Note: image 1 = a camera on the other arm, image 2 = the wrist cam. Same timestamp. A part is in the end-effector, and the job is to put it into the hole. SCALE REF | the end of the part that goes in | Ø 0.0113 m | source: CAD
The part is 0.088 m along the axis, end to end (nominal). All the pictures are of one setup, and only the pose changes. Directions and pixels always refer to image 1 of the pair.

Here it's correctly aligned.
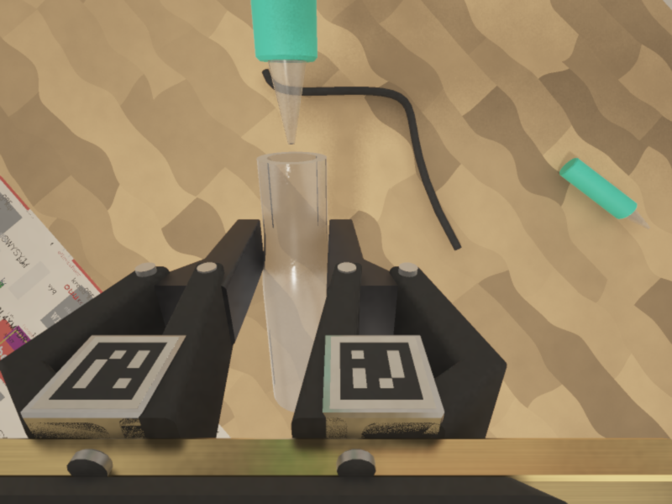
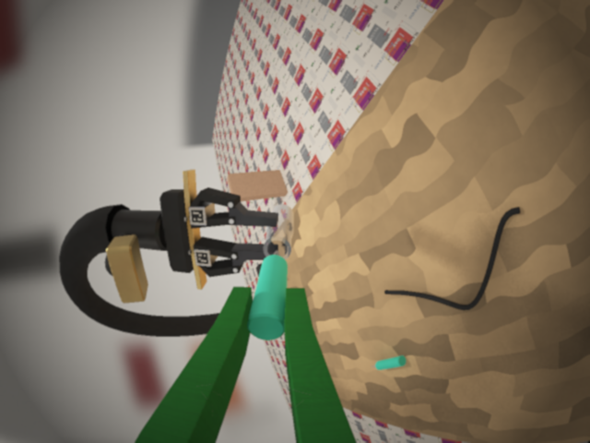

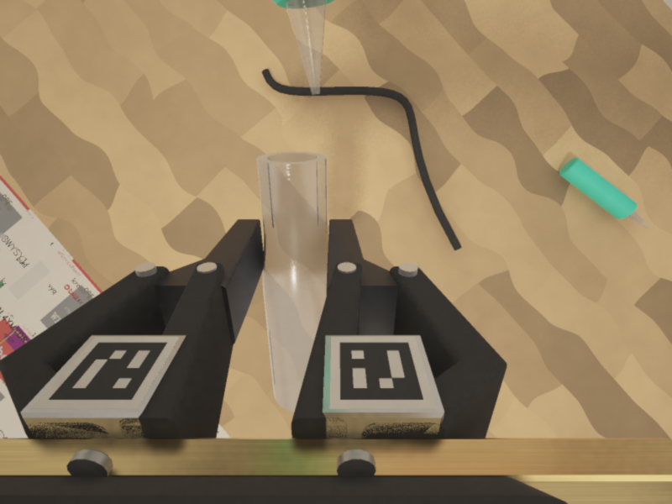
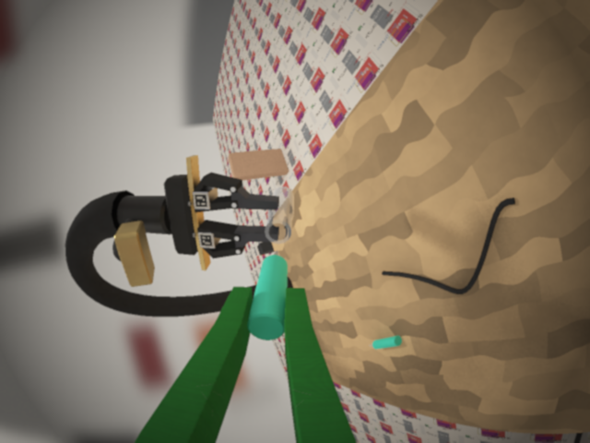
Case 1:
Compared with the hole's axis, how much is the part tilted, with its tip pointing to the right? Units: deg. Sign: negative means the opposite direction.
5

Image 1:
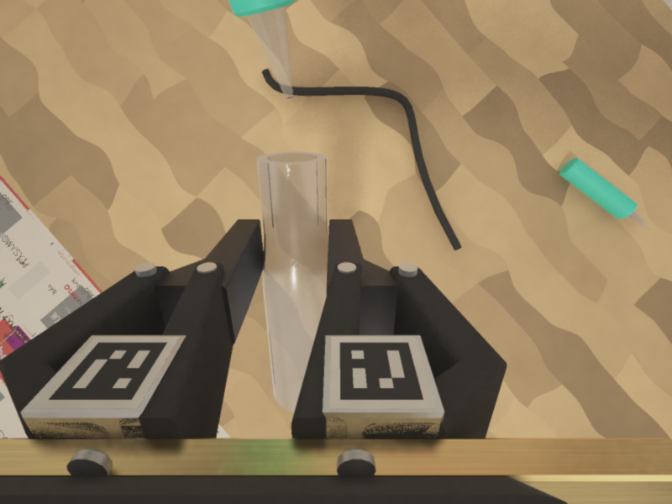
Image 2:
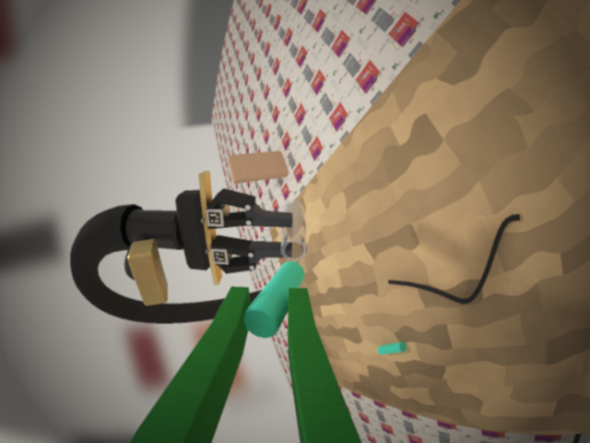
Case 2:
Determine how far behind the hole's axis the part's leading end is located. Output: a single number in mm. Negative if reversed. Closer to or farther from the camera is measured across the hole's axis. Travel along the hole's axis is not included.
4
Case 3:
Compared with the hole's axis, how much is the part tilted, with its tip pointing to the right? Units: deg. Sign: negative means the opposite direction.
13

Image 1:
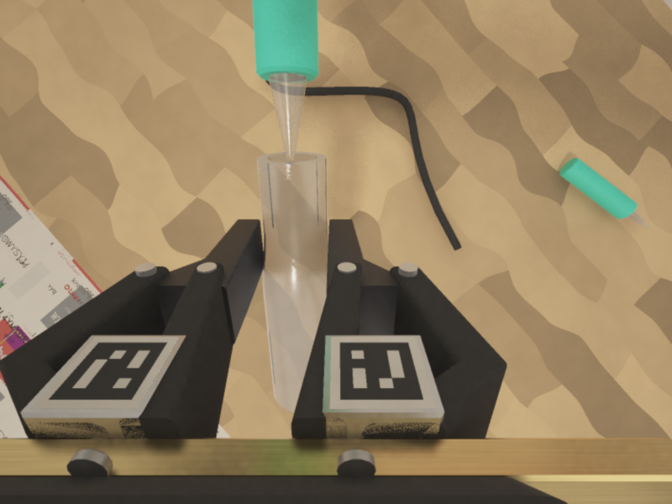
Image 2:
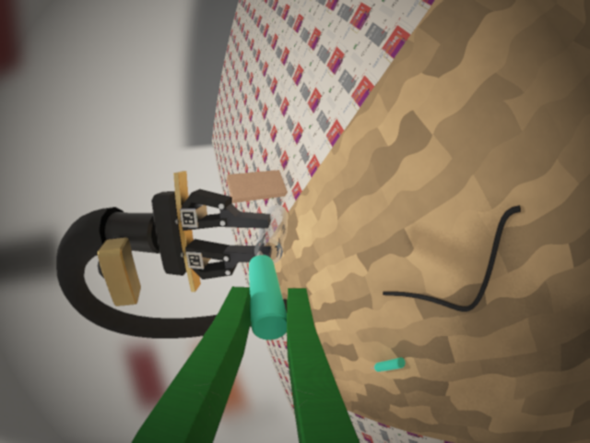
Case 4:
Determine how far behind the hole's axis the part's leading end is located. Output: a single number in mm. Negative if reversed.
-7
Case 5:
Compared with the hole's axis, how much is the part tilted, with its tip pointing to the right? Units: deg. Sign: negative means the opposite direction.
-1

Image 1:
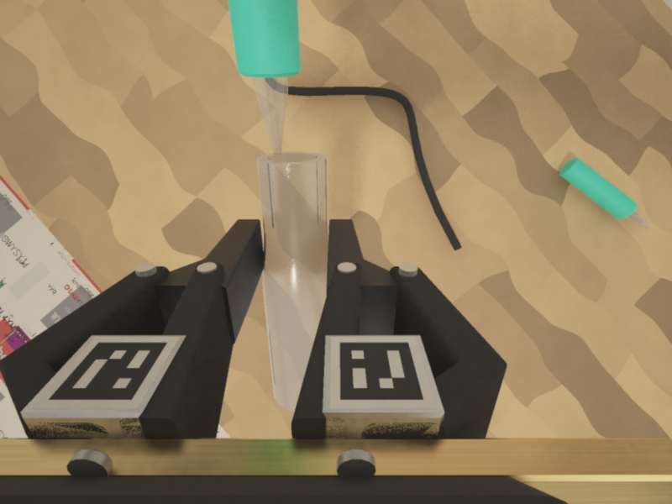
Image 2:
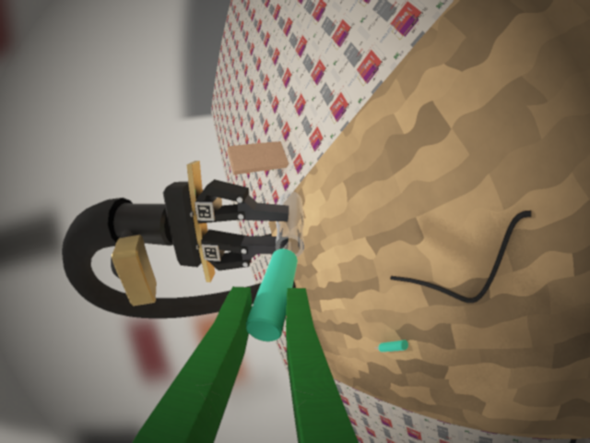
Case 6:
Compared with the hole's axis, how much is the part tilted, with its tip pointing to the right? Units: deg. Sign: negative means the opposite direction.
1

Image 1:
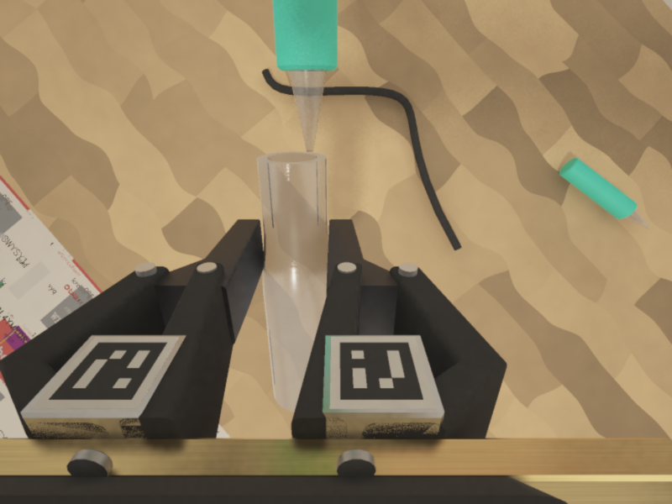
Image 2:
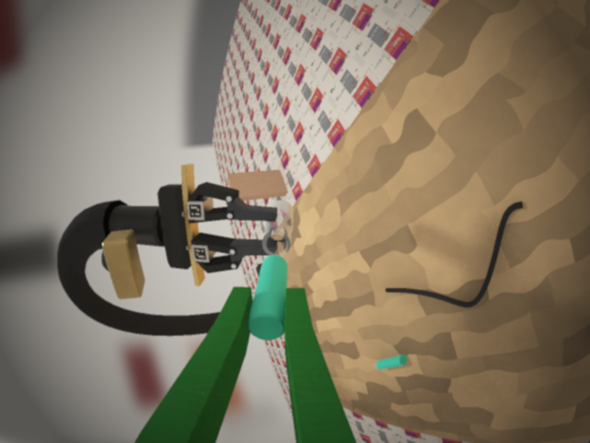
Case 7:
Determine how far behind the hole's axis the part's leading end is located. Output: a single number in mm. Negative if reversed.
0
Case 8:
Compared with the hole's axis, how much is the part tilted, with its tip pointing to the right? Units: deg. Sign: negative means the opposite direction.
0
